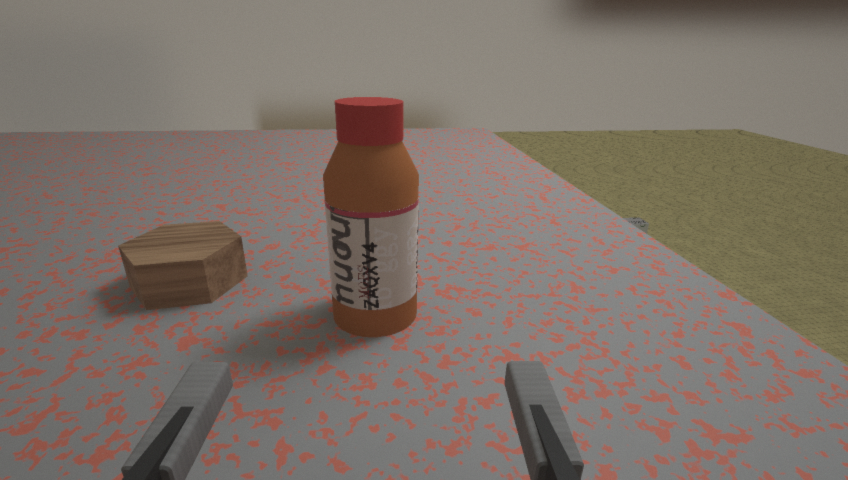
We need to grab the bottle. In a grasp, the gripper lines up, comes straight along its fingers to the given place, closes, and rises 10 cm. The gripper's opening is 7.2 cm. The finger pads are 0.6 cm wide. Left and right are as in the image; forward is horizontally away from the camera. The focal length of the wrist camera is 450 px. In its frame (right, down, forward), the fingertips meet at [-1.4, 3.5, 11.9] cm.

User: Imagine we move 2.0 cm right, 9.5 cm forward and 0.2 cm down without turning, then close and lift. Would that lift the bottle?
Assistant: No
